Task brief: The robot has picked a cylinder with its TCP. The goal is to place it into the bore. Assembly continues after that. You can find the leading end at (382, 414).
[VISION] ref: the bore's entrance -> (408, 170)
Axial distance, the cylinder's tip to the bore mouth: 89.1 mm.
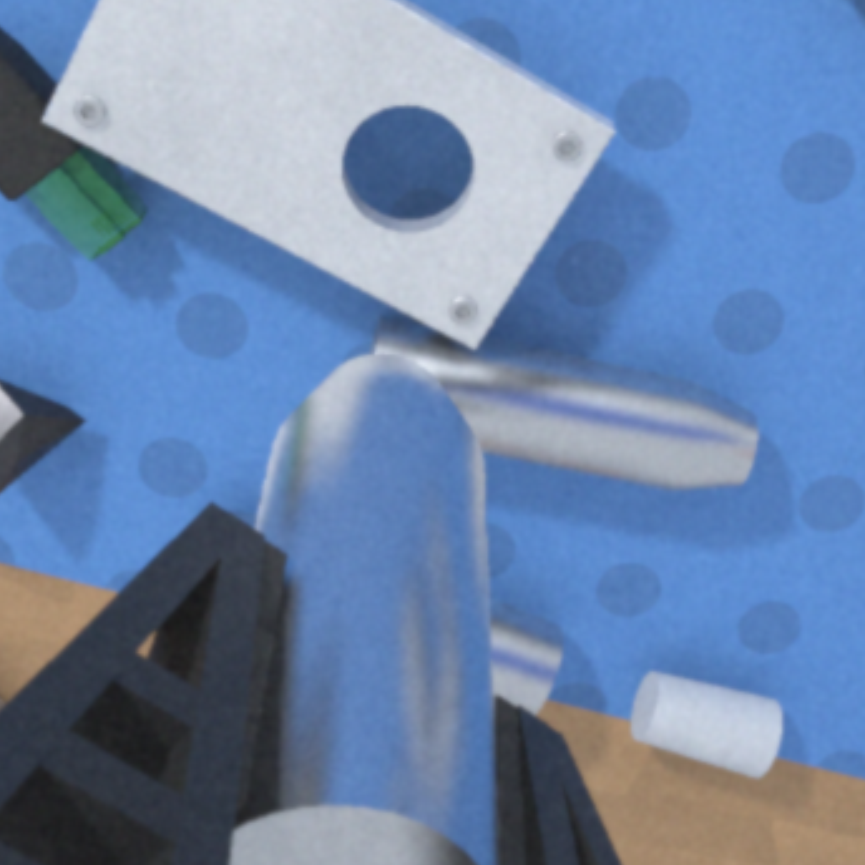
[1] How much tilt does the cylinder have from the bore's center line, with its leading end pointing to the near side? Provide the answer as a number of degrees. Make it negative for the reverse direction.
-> 0.0
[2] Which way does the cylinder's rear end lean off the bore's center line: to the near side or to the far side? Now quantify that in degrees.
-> 0.0 deg
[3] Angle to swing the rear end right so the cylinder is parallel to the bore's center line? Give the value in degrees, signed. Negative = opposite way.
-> 0.0
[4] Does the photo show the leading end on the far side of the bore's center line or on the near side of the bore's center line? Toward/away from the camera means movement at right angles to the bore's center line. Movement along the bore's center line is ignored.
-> near side
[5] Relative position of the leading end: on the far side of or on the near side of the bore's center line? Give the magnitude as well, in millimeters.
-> near side, 4.4 mm
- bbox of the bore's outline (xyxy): [341, 105, 474, 232]
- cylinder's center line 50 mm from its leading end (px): (354, 743)
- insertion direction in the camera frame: [-0.04, -0.46, 0.88]
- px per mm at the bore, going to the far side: 6.3
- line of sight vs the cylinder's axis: 27.7 deg
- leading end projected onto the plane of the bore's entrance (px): (405, 141)
